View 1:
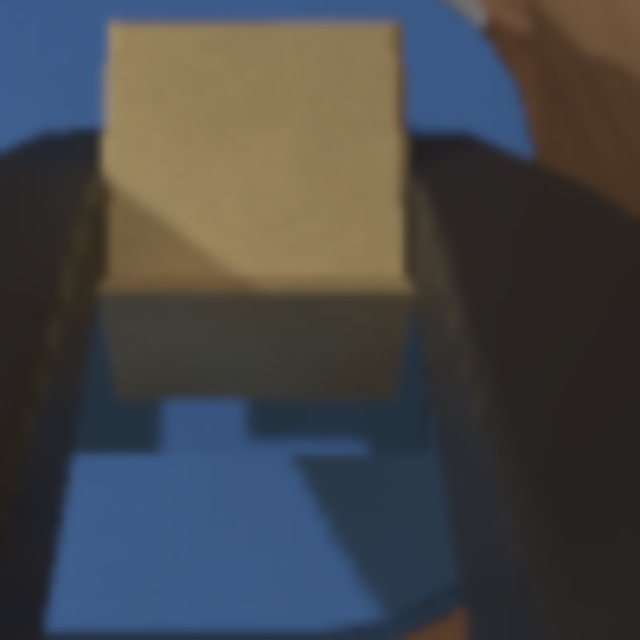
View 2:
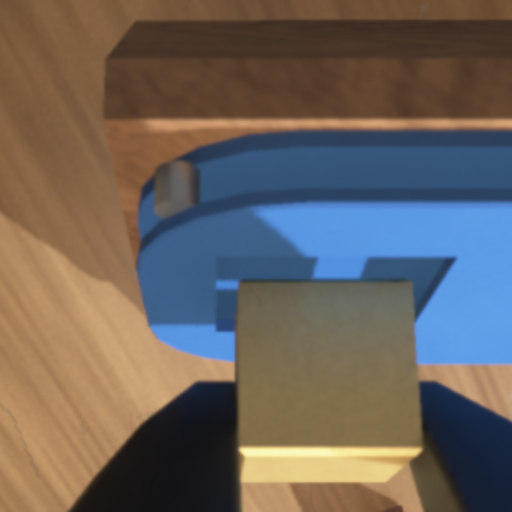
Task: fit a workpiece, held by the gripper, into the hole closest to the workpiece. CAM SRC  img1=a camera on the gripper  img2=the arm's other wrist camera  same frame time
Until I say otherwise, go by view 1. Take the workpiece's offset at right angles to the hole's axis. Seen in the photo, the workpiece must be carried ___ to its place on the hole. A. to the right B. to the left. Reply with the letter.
B
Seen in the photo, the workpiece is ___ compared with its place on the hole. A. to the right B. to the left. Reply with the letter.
A
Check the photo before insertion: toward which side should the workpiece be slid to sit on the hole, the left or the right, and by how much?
The left, 1 mm
